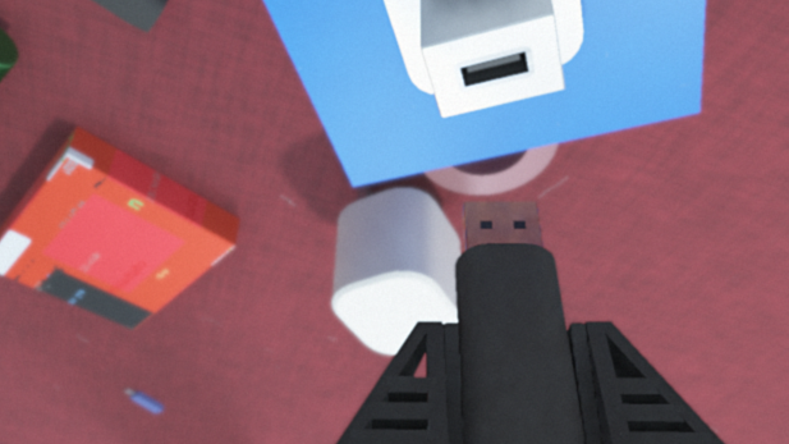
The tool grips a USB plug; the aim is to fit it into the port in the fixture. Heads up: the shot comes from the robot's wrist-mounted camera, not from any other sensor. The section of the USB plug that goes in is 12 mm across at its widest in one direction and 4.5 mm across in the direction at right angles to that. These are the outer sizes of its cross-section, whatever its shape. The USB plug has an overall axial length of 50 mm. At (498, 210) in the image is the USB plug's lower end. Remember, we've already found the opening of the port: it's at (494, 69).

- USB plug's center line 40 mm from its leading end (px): (520, 419)
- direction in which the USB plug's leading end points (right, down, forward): [0.03, -0.79, 0.61]
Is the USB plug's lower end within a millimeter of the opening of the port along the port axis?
no
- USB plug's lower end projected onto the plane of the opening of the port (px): (488, 93)
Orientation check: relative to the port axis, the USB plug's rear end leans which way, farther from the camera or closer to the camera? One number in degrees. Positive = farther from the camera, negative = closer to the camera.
-3
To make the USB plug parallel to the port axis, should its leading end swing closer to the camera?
yes
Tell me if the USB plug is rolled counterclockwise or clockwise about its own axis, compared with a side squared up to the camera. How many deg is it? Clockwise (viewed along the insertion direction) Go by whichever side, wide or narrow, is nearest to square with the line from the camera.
clockwise, 10 degrees
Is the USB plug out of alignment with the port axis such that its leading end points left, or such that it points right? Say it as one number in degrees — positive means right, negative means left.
-1
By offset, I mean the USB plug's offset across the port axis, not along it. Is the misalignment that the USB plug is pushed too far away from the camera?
Yes
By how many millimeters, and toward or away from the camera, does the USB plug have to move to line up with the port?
5.0 mm toward the camera.
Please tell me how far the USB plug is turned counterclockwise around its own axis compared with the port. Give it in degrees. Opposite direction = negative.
-16
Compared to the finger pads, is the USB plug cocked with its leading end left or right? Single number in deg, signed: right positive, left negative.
0
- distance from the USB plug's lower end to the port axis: 5.2 mm
